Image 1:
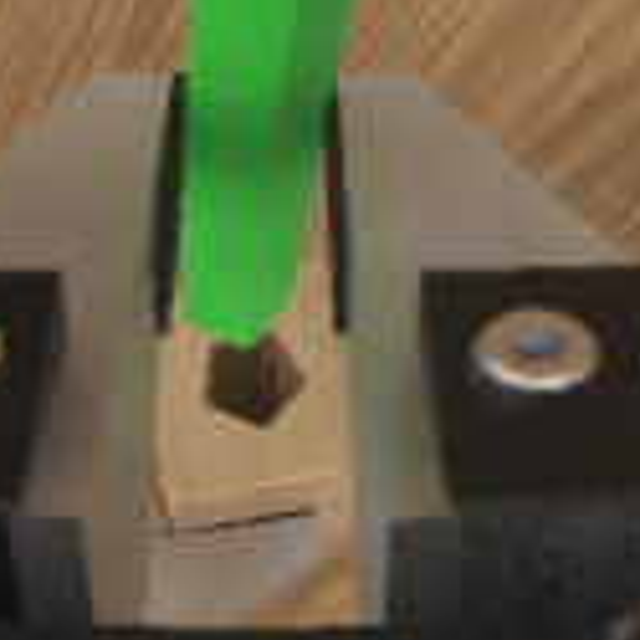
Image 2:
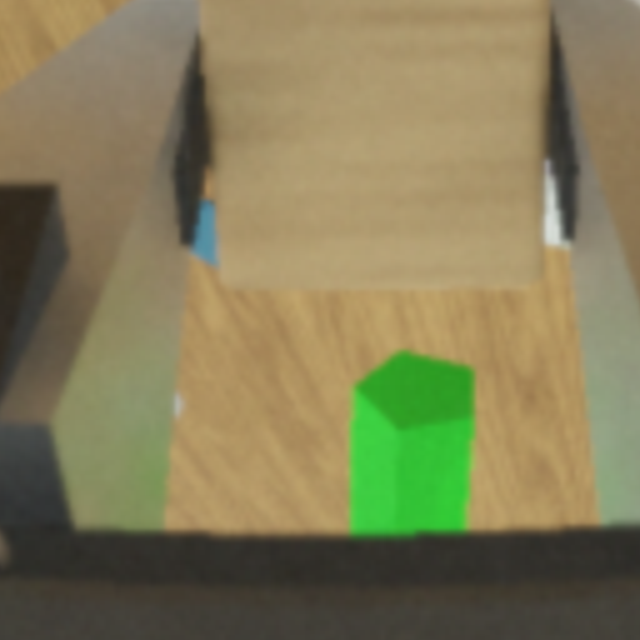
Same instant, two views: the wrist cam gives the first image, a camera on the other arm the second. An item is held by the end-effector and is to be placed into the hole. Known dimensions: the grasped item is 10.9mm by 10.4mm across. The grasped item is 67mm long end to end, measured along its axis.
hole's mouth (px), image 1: [252, 377]
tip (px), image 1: [232, 293]
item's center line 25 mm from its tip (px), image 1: [243, 186]
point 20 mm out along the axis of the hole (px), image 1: [247, 305]
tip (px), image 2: [419, 389]
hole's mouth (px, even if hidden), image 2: [382, 212]
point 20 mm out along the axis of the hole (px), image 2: [389, 408]
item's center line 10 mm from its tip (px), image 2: [415, 472]
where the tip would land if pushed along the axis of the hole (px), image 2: [416, 217]
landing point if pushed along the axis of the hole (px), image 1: [237, 356]
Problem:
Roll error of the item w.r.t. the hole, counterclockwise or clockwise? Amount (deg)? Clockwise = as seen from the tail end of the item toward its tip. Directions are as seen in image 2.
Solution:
counterclockwise, 1.3 deg
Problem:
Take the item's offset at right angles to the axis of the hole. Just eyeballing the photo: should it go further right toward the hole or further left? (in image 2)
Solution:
It should go further left.
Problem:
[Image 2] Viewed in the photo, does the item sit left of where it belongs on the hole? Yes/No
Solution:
No
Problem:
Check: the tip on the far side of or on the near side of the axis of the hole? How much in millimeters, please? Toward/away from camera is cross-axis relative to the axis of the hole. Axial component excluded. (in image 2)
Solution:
near side, 1.0 mm
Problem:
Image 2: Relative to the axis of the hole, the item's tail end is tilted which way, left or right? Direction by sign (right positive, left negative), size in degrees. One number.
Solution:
-3.1
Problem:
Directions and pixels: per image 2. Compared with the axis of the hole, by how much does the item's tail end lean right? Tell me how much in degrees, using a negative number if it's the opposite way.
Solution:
-3.1
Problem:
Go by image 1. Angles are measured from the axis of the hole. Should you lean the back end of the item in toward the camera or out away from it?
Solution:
away
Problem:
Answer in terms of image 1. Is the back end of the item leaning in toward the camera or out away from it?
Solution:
toward
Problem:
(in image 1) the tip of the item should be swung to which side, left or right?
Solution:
right
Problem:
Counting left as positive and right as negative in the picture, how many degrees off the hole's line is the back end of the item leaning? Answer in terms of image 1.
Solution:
-3.8°
